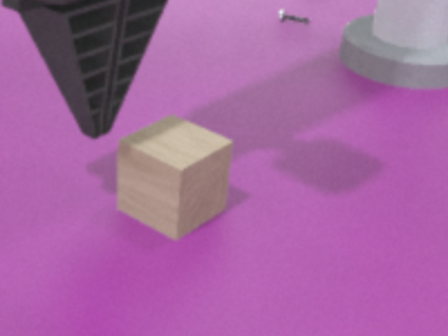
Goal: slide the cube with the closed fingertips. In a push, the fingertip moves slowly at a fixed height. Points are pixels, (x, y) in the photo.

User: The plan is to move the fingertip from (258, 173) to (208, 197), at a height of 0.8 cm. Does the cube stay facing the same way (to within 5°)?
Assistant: No

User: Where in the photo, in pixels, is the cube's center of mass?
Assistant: (173, 175)

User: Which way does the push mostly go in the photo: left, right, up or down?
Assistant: left
